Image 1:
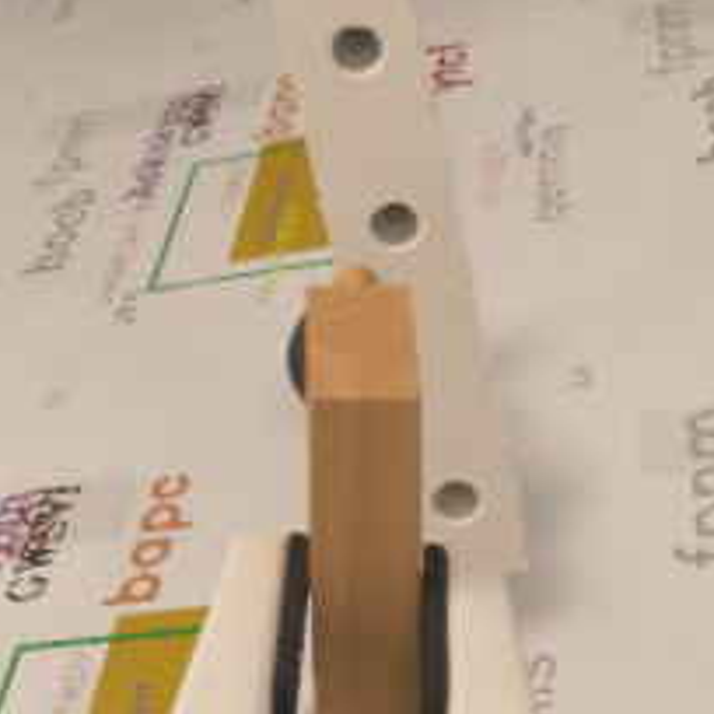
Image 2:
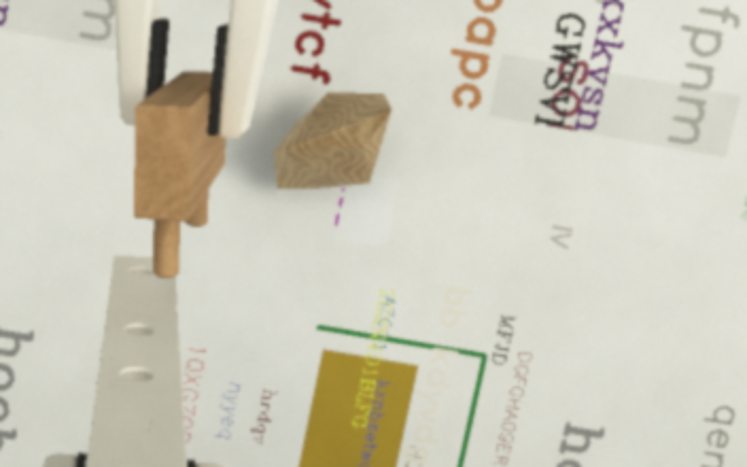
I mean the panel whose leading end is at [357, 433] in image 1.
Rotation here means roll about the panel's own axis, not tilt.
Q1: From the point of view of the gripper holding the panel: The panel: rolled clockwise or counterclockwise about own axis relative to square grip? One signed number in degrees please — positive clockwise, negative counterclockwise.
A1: -3
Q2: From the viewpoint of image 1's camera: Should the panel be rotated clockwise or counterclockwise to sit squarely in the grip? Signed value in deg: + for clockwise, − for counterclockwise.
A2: +3
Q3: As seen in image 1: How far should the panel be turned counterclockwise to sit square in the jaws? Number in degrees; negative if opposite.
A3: -3
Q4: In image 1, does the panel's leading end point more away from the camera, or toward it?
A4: Away
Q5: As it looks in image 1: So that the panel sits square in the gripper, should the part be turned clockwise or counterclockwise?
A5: Clockwise
